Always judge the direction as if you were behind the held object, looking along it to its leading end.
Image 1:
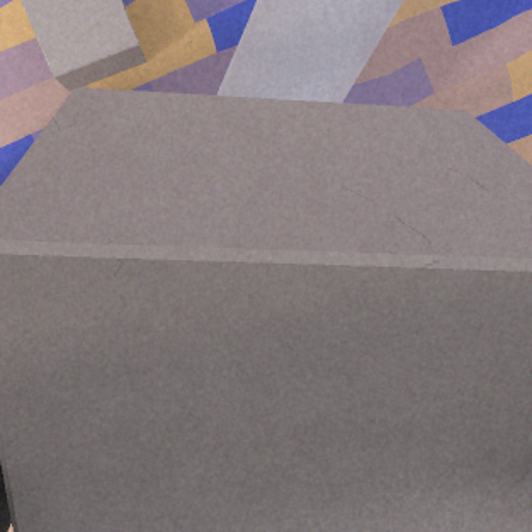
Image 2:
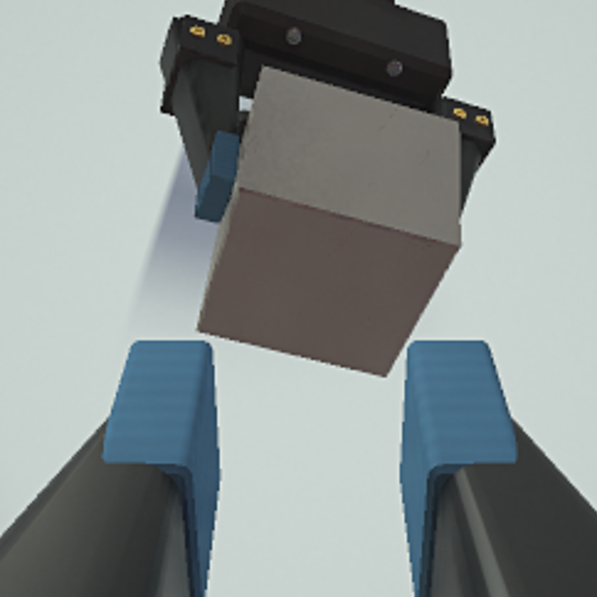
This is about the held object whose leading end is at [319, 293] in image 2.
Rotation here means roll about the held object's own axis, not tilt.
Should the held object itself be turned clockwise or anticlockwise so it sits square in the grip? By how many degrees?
4° anticlockwise
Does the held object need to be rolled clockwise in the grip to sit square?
no
